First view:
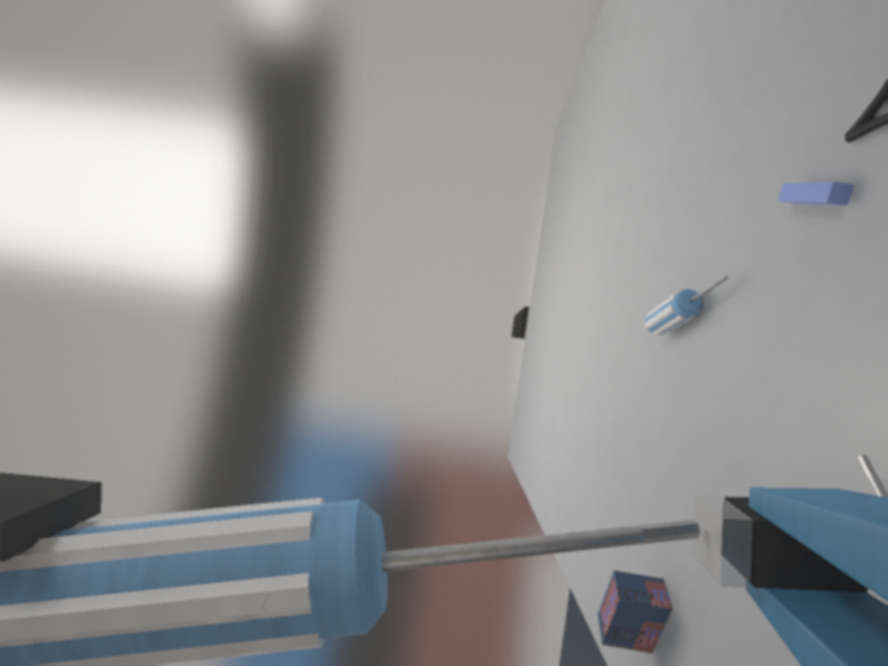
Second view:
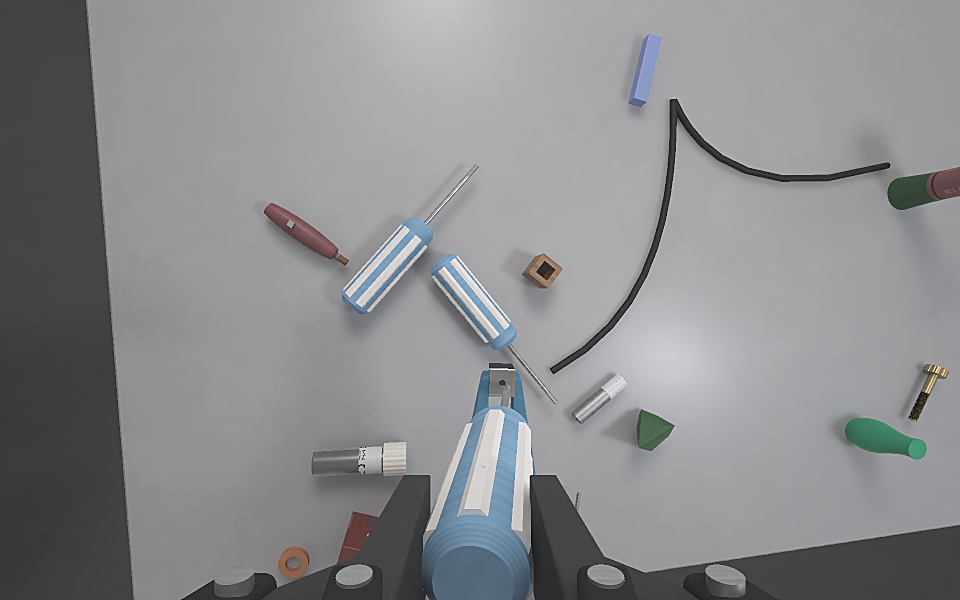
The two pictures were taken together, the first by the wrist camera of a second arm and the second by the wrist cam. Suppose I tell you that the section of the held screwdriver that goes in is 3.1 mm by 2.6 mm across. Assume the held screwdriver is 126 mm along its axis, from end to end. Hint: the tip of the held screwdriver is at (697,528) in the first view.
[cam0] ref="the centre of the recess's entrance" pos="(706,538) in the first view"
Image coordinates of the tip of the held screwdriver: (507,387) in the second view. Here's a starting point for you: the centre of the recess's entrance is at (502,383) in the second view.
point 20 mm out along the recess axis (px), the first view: (590,534)
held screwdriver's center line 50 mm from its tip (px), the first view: (404,559)
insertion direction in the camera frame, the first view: [1.00, 0.02, -0.05]
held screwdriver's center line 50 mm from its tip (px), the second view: (500,429)
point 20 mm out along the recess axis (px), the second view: (504,392)
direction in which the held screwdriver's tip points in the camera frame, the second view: [0.11, -0.10, 0.99]
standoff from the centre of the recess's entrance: 2.3 mm
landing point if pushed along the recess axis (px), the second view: (507,386)
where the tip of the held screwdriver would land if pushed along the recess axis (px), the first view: (710,529)

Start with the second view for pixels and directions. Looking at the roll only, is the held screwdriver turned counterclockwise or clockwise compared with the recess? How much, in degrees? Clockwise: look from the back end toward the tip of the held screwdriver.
Can't tell exactly from this view: probably between 10.0° clockwise and 24.0° counterclockwise. A closer look or another angle would help.

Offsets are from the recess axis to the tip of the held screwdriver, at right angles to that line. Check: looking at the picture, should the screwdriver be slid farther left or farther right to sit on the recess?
Farther left

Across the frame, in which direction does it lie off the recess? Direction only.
right

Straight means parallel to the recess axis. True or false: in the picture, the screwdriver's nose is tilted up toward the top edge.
True

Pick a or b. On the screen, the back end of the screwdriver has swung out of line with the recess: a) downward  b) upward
a

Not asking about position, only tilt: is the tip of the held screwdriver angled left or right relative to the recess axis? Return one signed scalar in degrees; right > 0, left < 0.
6.1

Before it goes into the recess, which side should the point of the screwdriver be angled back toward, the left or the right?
It should be angled back toward the left.

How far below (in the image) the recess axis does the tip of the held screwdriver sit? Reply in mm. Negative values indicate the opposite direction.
1.5

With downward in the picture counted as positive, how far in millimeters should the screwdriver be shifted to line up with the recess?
-1.5 mm

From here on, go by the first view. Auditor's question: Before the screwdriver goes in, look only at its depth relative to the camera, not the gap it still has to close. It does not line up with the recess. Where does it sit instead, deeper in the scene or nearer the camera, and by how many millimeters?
Nearer the camera, 2.2 mm
